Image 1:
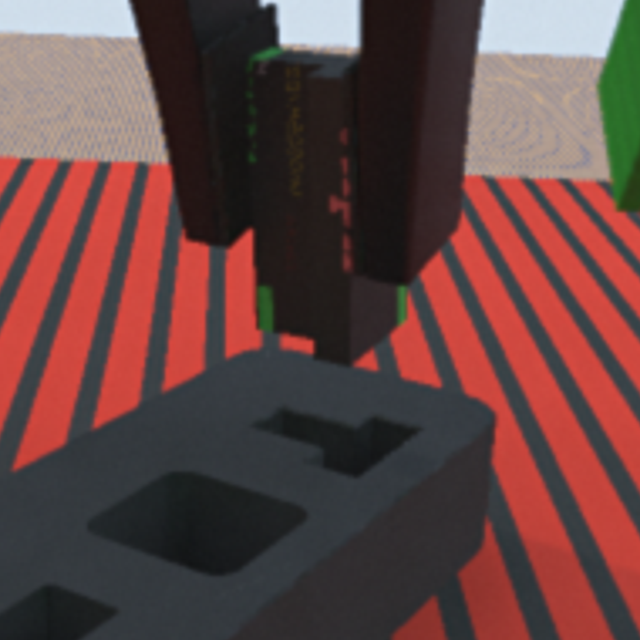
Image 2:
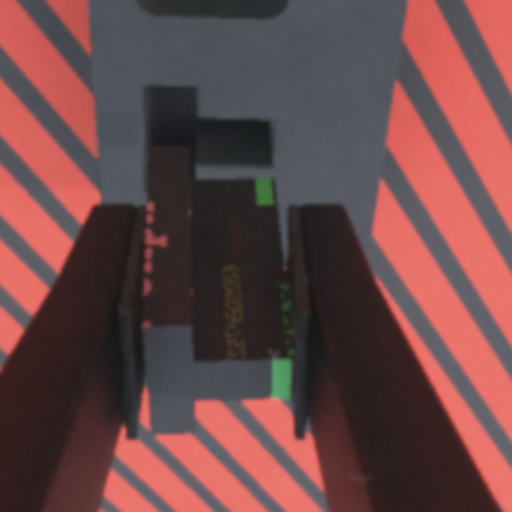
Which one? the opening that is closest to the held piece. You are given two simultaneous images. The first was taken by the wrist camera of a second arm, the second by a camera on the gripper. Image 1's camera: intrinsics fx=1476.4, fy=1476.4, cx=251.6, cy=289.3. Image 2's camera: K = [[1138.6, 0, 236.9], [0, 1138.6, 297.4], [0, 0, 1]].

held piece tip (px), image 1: (322,331)
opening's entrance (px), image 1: (327,433)
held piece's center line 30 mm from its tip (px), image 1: (318,119)
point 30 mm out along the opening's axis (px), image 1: (341,230)
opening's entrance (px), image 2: (208,143)
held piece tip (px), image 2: (213,197)
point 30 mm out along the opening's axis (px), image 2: (204,275)
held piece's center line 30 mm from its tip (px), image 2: (219,335)
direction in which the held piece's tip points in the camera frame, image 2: [-0.04, -0.63, 0.77]
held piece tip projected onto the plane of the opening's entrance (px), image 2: (214,133)
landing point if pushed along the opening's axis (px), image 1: (315,436)
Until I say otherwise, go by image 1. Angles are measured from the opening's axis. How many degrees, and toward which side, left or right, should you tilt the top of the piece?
4.2 degrees, right
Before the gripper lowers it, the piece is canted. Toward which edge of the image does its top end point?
Left
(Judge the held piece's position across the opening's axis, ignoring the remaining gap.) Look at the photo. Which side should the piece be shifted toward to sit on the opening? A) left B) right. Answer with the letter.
B
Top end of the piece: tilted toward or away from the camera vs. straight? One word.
toward
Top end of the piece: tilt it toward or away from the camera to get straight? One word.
away
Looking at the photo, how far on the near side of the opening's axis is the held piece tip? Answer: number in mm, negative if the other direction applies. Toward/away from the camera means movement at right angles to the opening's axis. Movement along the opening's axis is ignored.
1.2
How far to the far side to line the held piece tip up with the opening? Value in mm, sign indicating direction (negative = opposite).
1.2
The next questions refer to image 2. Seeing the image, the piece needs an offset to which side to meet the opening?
The left
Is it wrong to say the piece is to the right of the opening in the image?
No
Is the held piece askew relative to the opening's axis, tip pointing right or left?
left
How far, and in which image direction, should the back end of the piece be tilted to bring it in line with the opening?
2.2° to the left
